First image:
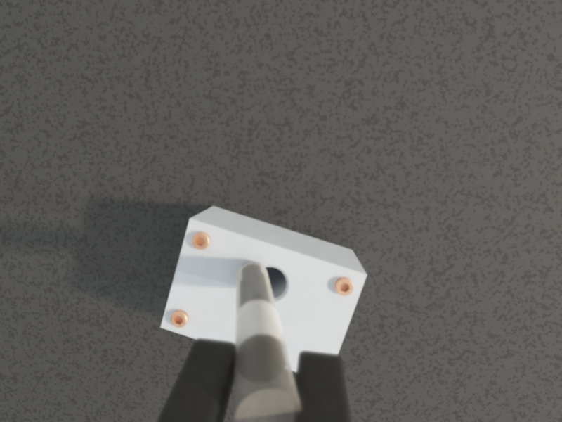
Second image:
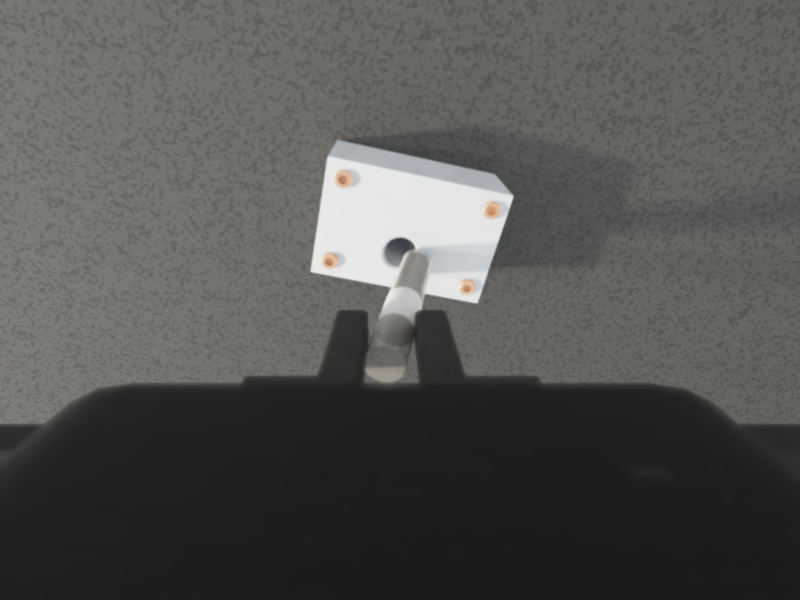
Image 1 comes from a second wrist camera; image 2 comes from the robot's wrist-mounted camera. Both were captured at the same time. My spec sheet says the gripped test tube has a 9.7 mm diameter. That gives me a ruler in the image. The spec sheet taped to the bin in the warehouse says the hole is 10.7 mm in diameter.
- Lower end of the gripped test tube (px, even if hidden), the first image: [252, 275]
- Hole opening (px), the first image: [269, 284]
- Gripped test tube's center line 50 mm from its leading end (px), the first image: [264, 384]
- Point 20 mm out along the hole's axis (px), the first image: [262, 313]
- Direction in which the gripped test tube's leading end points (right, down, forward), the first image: [-0.11, -0.15, 0.98]
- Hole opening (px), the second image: [400, 253]
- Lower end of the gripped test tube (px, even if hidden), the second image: [417, 261]
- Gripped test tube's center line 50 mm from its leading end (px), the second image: [390, 346]
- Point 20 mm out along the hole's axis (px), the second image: [401, 280]
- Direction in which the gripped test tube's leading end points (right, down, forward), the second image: [0.18, -0.45, 0.87]
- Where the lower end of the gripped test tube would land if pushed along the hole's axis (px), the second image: [417, 260]
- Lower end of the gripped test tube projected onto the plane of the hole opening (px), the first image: [252, 274]
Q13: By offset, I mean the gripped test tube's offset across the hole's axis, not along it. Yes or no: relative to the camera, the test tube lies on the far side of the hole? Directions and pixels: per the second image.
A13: Yes
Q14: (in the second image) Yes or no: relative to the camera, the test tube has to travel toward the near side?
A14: Yes
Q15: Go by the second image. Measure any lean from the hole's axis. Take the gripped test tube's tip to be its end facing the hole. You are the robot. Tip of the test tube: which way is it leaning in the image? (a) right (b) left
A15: a
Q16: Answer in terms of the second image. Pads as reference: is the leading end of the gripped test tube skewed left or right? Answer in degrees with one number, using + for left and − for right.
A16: -10
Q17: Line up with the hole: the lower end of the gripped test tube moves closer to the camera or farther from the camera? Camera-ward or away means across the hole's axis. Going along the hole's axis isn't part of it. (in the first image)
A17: Farther
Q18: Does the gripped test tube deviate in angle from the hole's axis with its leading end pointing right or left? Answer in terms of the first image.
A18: Left
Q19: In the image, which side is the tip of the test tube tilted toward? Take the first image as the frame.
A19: Left
